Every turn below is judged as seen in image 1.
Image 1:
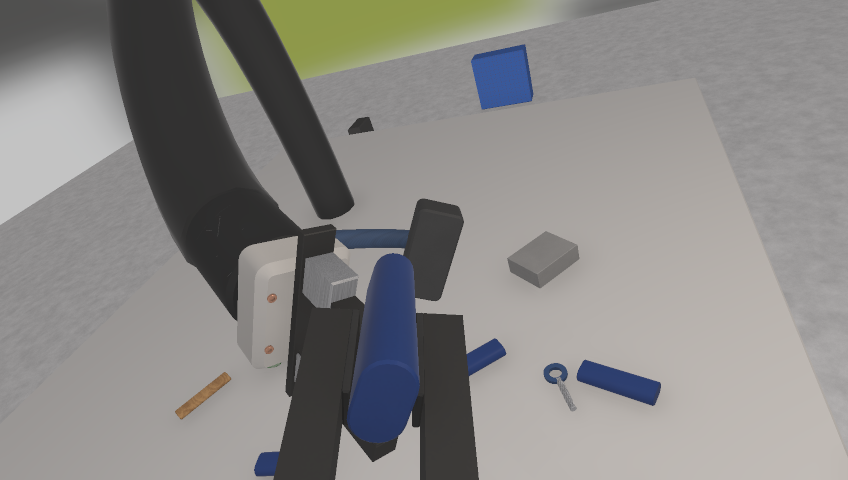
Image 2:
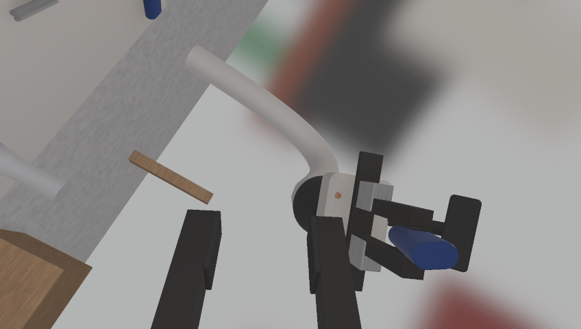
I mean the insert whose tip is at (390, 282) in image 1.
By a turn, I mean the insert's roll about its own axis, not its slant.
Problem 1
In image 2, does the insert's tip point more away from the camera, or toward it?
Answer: Toward
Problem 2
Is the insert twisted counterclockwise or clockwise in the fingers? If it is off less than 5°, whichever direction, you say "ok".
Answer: Clockwise
